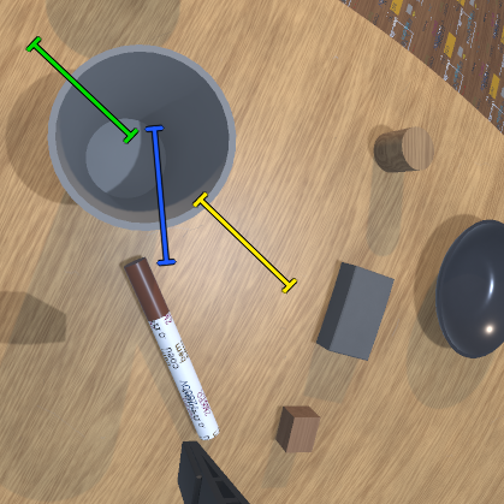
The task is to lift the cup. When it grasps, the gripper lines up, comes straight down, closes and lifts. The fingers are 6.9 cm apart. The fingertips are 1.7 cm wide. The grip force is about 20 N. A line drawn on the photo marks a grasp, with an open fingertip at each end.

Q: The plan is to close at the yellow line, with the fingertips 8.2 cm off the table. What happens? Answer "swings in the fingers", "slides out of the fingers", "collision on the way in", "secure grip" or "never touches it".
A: collision on the way in
